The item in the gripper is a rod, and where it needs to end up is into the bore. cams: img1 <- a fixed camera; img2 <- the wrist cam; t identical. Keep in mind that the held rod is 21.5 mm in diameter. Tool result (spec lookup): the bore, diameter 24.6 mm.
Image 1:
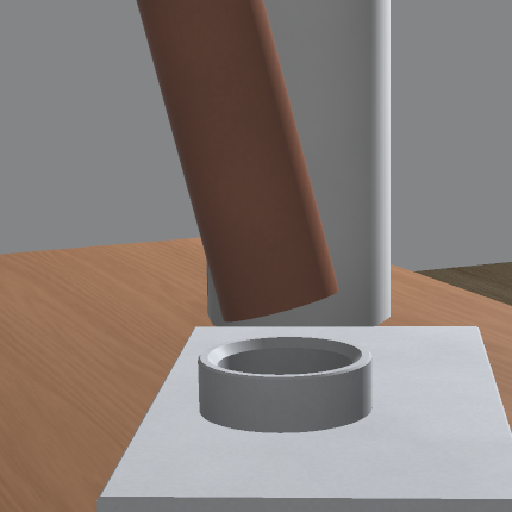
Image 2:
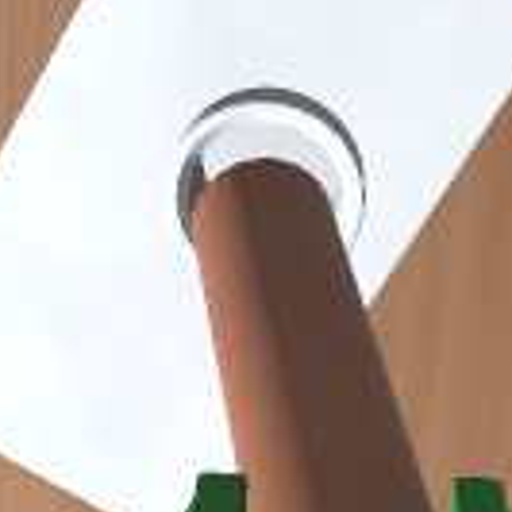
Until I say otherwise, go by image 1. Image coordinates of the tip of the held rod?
(281, 305)
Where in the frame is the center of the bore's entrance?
(284, 354)
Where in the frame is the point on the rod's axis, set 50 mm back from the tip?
(208, 30)
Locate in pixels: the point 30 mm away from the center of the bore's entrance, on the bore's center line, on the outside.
(281, 189)
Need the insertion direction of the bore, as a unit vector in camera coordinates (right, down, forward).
[0.02, 0.98, 0.22]
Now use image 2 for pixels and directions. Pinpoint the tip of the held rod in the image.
(262, 223)
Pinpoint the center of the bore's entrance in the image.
(264, 200)
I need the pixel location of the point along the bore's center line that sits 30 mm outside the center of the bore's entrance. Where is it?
(254, 258)
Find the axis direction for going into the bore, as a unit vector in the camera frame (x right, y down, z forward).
[0.02, -0.42, 0.91]
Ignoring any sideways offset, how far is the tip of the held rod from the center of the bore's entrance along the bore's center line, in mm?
9 mm
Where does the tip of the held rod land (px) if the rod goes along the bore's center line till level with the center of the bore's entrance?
(265, 206)
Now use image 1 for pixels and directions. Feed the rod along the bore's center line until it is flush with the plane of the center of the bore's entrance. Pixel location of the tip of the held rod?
(282, 353)
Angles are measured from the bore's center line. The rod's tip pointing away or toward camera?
toward
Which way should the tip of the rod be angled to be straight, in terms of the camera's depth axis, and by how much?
Away from the camera, 6°
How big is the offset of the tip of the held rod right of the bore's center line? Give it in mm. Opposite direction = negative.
-1
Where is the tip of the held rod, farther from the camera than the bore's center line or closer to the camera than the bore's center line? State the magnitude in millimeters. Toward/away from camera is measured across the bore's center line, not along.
farther, 1 mm
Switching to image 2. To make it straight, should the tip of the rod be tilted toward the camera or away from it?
The tip should be tilted 9° away from the camera.
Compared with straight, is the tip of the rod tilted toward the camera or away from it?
The tip is tilted 9° toward the camera.
